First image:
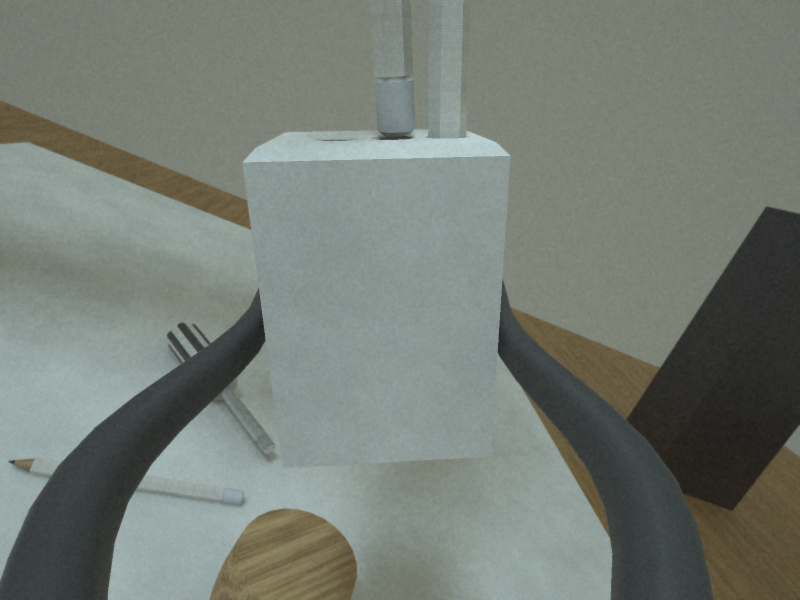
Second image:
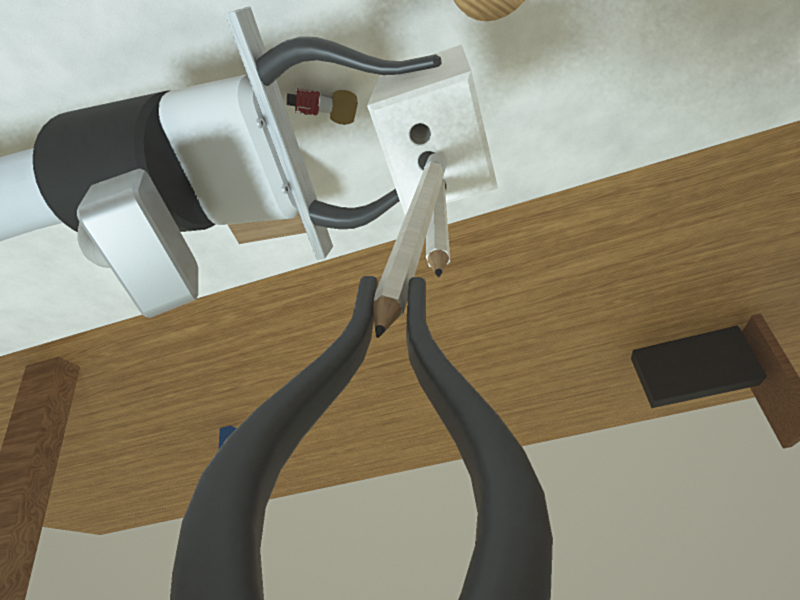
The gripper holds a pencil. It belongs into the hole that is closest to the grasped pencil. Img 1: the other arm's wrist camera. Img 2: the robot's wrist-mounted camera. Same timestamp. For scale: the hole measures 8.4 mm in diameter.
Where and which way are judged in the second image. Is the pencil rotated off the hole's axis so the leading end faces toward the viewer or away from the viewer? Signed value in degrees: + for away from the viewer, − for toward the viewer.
1
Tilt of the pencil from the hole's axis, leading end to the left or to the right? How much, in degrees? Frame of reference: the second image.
Right, 7°
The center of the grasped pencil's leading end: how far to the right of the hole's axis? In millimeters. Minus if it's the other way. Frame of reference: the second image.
3.6
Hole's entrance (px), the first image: [392, 137]
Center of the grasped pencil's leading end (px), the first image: [396, 133]
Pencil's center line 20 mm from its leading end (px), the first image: [391, 27]
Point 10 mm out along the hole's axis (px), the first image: [391, 85]
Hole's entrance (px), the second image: [428, 161]
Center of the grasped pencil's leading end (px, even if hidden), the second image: [437, 161]
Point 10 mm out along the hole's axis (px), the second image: [428, 170]
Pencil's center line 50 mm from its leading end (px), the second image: [420, 212]
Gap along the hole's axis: 0.5 mm
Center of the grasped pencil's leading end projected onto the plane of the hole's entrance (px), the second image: [437, 161]
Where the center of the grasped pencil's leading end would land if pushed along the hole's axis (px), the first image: [396, 136]
